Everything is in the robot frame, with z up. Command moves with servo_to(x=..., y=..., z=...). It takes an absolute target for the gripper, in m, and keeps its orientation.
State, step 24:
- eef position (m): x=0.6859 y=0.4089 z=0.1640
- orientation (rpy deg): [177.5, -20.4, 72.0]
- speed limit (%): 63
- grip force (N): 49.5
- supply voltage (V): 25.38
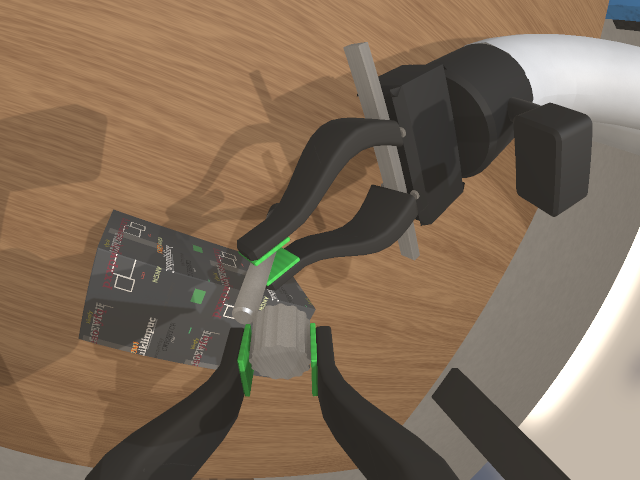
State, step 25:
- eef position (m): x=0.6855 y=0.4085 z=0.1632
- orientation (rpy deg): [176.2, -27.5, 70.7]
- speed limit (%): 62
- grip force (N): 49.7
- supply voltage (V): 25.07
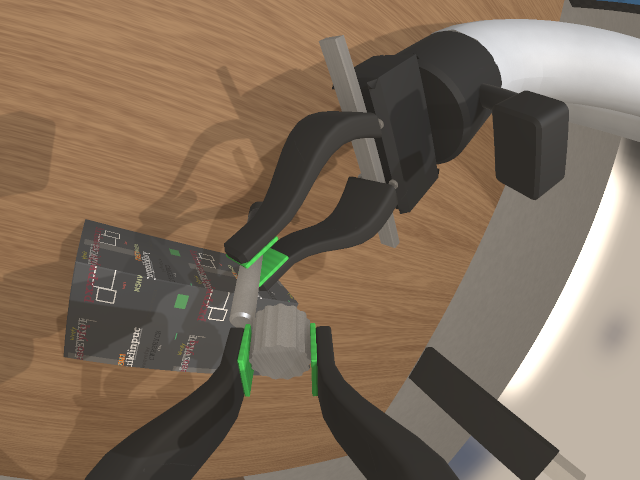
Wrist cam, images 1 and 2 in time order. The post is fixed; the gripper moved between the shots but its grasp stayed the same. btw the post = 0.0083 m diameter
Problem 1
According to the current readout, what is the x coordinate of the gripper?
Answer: 0.6855
